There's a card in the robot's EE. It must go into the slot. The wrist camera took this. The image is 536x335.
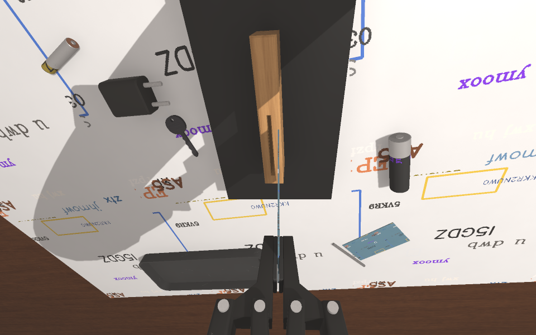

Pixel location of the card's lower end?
(278, 158)
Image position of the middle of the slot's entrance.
(270, 148)
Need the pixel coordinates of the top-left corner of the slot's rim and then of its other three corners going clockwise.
(266, 115), (270, 115), (274, 175), (271, 175)
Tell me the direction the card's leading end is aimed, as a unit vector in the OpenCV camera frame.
[0.01, -0.68, 0.73]
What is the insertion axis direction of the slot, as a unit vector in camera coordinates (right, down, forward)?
[0.06, -0.59, 0.81]
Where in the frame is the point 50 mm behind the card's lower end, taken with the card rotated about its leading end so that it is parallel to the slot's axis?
(274, 201)
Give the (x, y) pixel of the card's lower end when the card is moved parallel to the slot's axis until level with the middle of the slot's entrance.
(278, 154)
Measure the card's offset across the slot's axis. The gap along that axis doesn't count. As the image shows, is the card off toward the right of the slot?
Yes
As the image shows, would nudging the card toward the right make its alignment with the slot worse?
Yes
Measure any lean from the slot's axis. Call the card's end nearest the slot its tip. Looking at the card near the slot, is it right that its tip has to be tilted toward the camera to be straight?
No
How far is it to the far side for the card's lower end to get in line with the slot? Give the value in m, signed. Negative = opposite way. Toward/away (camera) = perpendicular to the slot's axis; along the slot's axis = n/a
-0.0043
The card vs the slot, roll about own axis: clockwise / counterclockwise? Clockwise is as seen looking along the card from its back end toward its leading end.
clockwise
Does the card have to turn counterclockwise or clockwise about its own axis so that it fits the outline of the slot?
counterclockwise
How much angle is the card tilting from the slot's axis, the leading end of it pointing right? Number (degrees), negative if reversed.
-3.8
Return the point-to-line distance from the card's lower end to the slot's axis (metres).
0.0082 m
